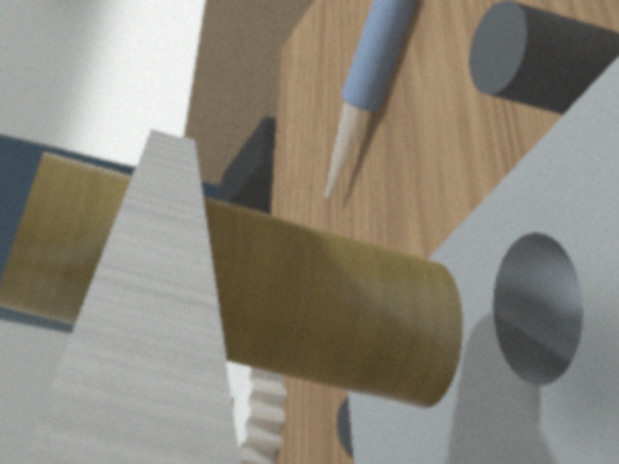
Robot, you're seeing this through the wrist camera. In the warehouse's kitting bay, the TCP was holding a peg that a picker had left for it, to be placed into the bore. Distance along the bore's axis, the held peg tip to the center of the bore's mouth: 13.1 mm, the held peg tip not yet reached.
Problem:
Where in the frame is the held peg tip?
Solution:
(425, 331)

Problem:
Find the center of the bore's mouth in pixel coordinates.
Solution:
(534, 305)

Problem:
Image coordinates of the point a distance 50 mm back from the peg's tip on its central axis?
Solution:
(106, 248)

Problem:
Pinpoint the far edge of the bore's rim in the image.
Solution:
(493, 298)

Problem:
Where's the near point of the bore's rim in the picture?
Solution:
(583, 313)

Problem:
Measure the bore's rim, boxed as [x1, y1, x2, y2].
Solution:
[492, 232, 582, 385]

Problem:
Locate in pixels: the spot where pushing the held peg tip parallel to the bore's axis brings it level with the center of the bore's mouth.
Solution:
(502, 348)

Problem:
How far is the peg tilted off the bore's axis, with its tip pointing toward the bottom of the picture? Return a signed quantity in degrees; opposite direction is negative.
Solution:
2

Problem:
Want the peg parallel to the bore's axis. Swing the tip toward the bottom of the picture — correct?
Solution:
No

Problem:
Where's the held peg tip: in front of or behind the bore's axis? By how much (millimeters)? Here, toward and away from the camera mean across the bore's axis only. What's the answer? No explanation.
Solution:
Behind, 7.1 mm

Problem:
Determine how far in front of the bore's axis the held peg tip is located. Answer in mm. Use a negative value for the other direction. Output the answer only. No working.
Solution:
-7.1

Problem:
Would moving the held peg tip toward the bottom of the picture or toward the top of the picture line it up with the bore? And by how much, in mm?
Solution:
Up, 6.8 mm

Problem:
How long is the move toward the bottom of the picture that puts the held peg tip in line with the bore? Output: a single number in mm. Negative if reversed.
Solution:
-6.8
